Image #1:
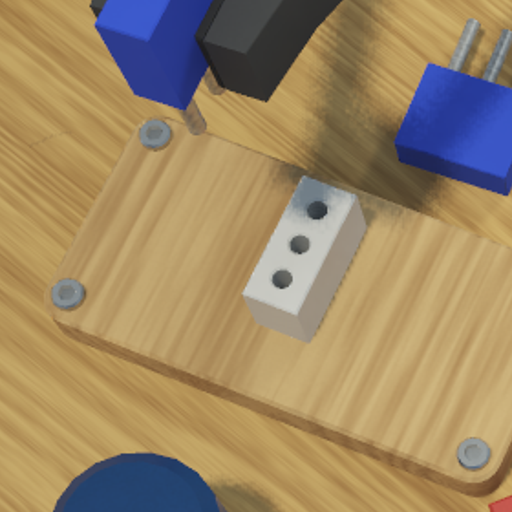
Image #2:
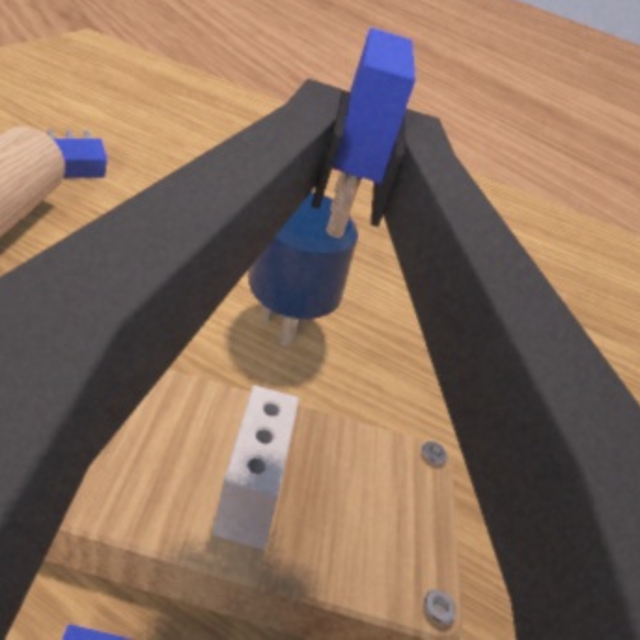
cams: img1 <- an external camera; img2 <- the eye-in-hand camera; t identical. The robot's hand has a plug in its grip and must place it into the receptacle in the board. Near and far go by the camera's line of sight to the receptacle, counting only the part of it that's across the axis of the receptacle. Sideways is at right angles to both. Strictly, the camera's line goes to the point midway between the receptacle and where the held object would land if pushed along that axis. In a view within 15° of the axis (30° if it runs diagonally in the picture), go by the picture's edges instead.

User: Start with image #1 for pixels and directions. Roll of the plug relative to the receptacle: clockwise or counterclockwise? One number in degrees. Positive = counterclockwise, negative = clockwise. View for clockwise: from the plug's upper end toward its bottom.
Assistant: 2
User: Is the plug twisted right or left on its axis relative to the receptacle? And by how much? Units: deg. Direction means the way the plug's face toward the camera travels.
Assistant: Right, 2°
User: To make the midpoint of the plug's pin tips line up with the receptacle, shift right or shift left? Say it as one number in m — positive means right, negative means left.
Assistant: 0.0028
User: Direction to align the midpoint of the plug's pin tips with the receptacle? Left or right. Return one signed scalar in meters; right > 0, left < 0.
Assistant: 0.0028
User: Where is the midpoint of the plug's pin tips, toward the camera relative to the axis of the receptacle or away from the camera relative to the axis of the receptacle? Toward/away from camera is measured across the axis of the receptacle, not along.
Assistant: Away
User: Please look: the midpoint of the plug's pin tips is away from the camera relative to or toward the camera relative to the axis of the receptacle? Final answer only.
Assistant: Away
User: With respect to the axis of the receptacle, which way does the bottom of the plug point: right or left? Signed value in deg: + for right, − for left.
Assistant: 2
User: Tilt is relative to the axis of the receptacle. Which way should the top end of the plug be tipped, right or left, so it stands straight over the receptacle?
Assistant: It should be tipped right.
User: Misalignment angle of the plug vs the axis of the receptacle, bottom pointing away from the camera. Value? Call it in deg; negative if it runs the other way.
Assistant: -3
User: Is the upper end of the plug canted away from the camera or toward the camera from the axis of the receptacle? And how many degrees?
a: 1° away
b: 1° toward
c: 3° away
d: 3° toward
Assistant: c
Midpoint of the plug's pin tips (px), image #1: [218, 87]
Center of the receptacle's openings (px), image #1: [299, 243]
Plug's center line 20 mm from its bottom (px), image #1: [184, 20]
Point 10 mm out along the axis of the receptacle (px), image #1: [290, 221]
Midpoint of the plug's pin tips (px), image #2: [338, 211]
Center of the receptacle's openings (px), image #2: [264, 434]
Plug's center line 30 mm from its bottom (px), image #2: [382, 74]
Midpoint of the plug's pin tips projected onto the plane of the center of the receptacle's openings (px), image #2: [282, 439]
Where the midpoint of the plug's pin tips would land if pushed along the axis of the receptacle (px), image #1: [280, 236]
